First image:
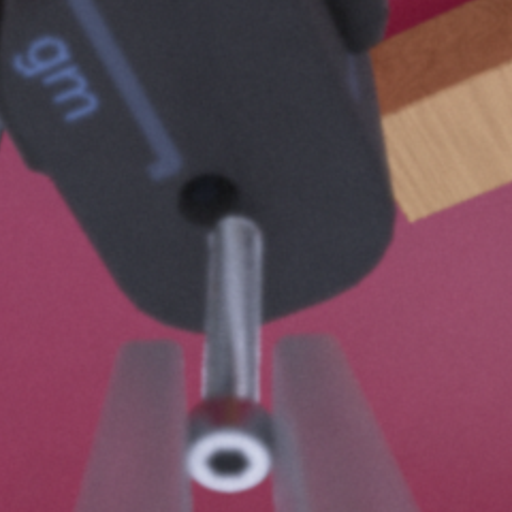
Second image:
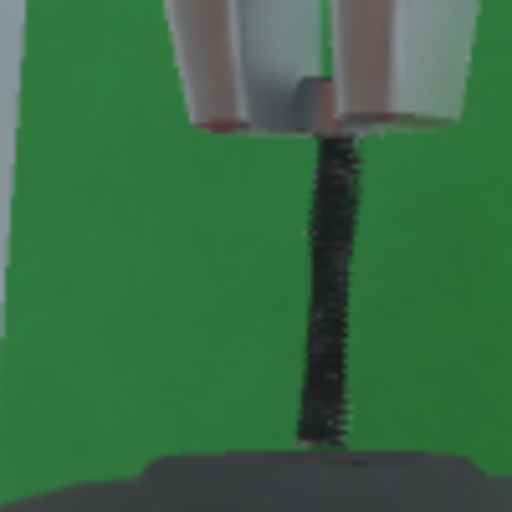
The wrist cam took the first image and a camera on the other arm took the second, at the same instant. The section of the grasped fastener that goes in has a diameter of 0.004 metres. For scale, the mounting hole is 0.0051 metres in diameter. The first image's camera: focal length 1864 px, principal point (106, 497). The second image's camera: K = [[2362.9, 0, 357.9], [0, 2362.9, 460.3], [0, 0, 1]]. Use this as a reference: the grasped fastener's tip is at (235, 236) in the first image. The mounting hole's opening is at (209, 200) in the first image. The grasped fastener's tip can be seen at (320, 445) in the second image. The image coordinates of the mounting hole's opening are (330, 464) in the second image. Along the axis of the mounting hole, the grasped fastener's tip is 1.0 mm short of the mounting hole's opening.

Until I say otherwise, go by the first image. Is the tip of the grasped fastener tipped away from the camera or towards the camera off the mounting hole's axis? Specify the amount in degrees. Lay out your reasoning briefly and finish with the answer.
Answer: Tip at (235, 236)
20 mm back along its center line: (229, 414)
If it were straight, that would be at (246, 407)
The difference has a component of 6.6 px away from the camera
At about 10.6 px/mm, that's 6.6 / 10.6 = 0.6 mm
Its rear end leans asin(0.6 / 20) = 2° that way, so its tip points towards the camera
Answer: towards, 2 degrees
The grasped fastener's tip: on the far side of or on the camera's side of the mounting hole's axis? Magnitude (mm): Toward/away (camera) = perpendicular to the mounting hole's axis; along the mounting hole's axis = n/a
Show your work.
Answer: The first image: tip at (235, 236), mounting hole at (209, 200)
The second image: tip at (320, 445), mounting hole at (330, 464)
Let g be the gap along the axis, d the offset away from the first image's camera, and s the offset to the right in the first image
s ≈ 1.9 mm
In the first image it looks 2.8 mm out along the axis: 0.58 g + 0.81 d - 0.01 s = 2.8
In the second image it looks 1.3 mm out along the axis: 1.0 g + 0.07 d + 0.03 s = 1.3
Solving: g = 1.1 mm, d = 2.7 mm
Answer: far side, 2.7 mm
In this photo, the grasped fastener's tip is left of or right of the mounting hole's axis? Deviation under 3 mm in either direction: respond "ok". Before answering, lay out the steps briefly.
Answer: Tip at (235, 236), mounting hole at (209, 200)
Gap along the axis ≈ 1.0 mm
Pushed straight in, it lands at (234, 228)
Its miss has a component of 23.9 px right
Scale that way ≈ 12.9 px/mm
Offset = 23.9 / 12.9 = 1.9 mm
Answer: ok
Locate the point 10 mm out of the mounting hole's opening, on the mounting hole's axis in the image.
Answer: (213, 280)
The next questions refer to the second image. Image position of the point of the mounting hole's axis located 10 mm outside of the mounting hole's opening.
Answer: (329, 315)
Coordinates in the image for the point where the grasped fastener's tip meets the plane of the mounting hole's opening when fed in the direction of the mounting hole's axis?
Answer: (320, 460)
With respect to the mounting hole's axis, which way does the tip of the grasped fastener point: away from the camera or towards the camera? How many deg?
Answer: 0 degrees
